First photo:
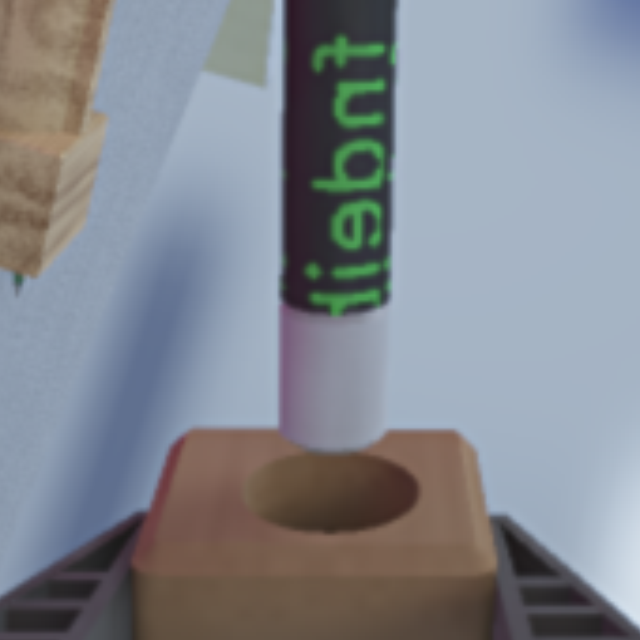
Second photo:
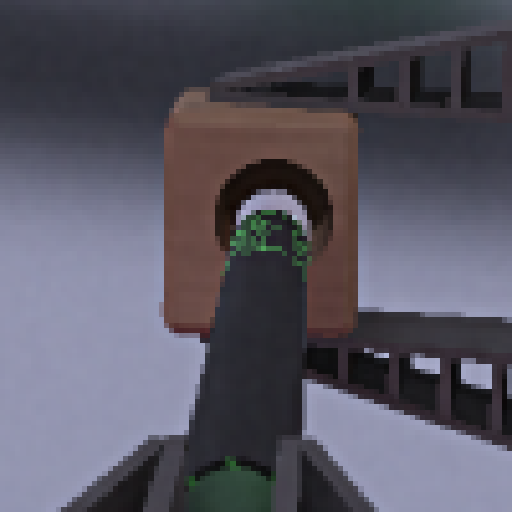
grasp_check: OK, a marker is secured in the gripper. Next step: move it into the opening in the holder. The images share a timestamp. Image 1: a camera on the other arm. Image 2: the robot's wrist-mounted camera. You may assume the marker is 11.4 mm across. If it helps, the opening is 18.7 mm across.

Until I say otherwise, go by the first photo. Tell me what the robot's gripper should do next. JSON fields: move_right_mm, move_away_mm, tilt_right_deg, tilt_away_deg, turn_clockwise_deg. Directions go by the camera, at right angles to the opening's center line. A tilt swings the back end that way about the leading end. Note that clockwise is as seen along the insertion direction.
{"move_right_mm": 0.0, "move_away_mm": 0.0, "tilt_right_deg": 0, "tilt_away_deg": 0, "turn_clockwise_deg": 0}
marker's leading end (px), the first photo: [332, 434]
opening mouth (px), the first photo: [331, 489]
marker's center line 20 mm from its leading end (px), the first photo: [336, 249]
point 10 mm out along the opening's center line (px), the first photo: [333, 399]
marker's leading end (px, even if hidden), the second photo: [272, 226]
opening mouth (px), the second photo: [273, 218]
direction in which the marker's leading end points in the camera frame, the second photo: [0.00, 0.00, 1.00]
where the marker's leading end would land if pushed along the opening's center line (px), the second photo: [273, 218]
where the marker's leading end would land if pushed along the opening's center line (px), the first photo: [331, 489]
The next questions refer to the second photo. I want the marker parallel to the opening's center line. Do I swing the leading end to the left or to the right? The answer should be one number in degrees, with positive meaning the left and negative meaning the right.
0
